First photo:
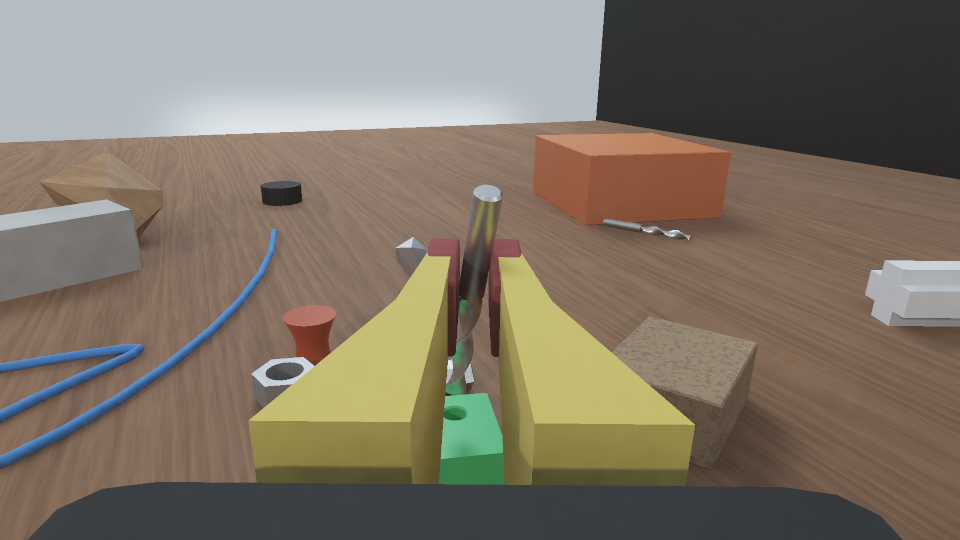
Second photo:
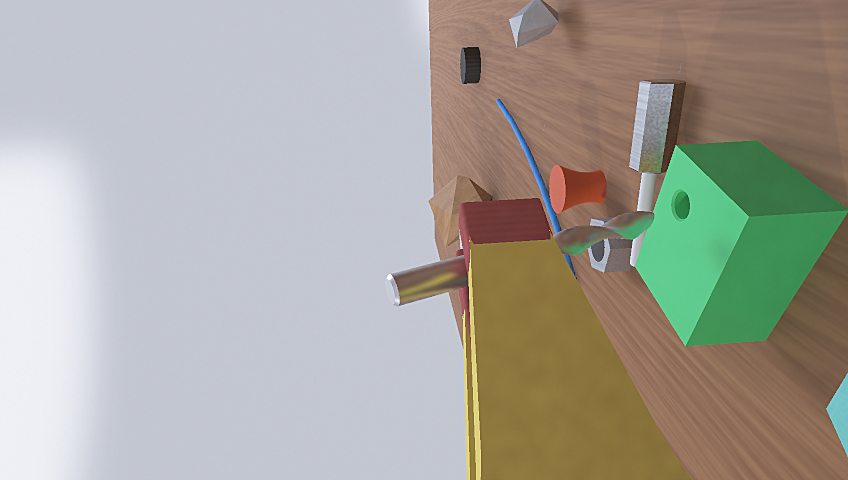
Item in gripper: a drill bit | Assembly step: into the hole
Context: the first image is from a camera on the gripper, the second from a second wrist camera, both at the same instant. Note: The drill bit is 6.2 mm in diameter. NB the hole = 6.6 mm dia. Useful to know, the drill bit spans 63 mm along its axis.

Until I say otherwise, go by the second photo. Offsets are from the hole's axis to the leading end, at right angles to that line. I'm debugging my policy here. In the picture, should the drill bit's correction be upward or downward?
Upward
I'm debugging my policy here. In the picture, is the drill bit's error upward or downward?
Downward
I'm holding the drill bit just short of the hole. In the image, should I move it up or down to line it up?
up
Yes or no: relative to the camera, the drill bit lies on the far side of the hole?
No
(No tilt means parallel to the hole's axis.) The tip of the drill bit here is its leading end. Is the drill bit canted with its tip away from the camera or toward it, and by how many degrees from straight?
Tip away from the camera, 18°
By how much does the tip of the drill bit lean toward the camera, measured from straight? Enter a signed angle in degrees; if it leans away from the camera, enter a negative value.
-18°
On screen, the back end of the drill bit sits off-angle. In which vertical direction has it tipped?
Down
